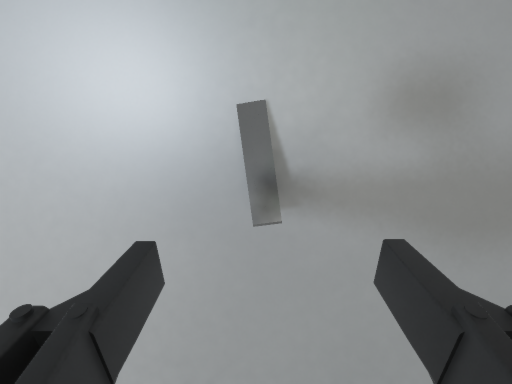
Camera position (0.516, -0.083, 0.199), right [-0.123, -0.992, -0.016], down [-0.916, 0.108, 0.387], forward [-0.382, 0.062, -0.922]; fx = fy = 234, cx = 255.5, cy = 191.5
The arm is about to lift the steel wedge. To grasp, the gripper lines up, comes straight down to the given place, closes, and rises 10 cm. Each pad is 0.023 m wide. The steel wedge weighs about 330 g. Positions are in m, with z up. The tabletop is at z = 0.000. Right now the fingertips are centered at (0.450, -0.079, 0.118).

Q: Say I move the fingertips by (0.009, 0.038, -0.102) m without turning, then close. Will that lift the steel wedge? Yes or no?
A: No
